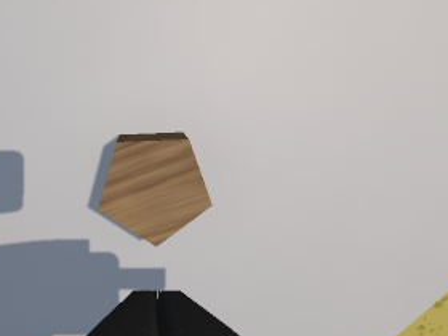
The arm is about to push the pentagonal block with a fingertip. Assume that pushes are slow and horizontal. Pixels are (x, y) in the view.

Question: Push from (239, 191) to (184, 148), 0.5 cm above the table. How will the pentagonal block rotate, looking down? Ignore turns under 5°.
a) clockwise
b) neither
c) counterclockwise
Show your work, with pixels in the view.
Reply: In the view, it goes mostly left.
The center of mass is at (153, 182). Projected to the push's height, it's at (152, 178).
The push's line passes above the center of mass.
Pushing left, above the center of mass, turns it counterclockwise.
Answer: c
